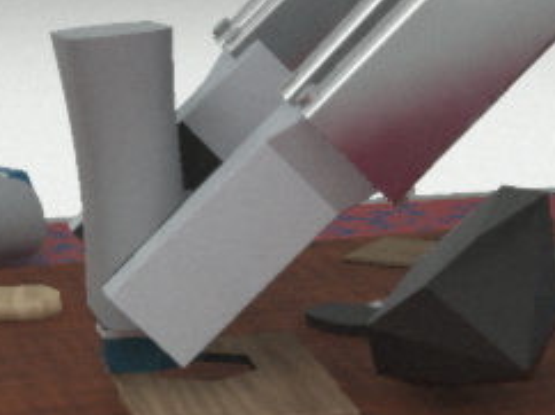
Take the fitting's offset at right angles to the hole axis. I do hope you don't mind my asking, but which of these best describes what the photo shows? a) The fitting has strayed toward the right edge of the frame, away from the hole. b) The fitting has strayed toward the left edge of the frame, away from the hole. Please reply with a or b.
b

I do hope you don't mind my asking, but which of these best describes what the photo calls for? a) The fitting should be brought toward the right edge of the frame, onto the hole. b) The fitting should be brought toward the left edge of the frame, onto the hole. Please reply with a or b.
a

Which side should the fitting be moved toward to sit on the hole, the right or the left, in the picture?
right

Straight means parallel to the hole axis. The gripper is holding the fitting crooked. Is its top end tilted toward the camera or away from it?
away

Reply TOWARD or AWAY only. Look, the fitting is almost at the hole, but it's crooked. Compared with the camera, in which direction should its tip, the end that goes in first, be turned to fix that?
AWAY

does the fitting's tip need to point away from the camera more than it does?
yes

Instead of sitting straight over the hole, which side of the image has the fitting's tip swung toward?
Right

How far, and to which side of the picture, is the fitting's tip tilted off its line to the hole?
5° to the right

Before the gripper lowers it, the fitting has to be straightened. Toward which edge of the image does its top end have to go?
Right
